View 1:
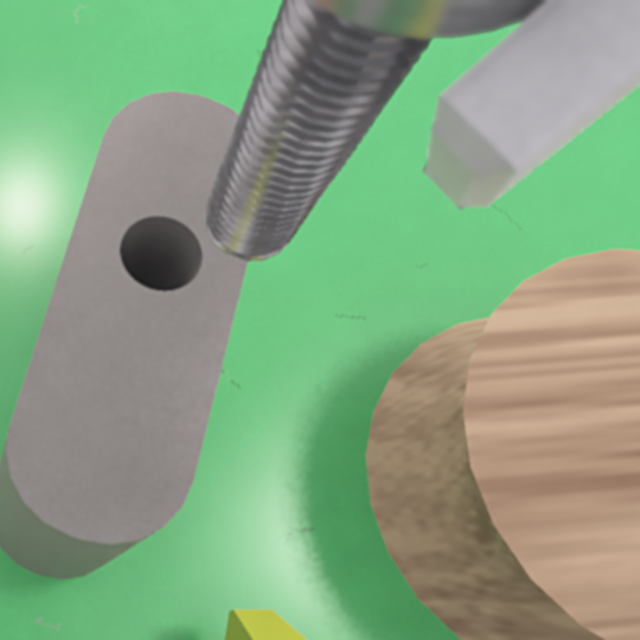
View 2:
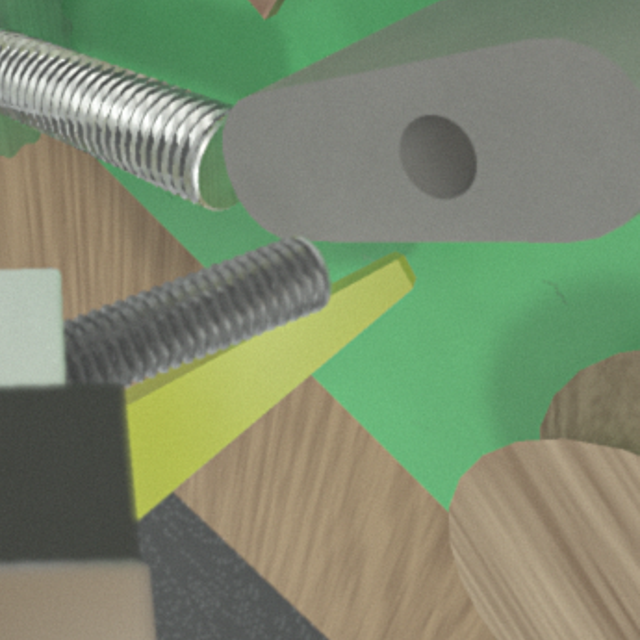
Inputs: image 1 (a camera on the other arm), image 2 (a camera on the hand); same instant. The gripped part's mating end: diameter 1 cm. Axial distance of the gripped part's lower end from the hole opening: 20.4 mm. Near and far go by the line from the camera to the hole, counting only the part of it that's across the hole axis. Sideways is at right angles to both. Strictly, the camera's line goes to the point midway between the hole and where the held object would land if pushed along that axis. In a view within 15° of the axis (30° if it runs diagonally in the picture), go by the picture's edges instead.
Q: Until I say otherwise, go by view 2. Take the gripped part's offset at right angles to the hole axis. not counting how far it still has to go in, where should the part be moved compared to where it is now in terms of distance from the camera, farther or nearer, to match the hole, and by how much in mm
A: nearer, 7 mm

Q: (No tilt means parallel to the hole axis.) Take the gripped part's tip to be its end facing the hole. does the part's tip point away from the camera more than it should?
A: no

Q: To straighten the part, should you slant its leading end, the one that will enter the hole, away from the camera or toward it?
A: away

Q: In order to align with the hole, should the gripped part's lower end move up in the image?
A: yes

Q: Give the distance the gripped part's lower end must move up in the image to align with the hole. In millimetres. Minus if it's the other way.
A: 4

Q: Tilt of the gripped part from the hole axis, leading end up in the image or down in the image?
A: down

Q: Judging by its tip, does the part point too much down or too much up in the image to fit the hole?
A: down
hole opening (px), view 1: x=161, y=253
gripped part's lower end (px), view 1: x=250, y=218
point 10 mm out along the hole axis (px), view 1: x=181, y=214
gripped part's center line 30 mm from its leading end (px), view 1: x=330, y=66
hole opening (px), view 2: x=436, y=157
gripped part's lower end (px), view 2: x=308, y=272
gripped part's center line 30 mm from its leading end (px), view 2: x=87, y=356
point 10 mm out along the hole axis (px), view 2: x=383, y=190
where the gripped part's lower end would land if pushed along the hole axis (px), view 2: x=417, y=204
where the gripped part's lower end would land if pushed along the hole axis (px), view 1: x=196, y=297
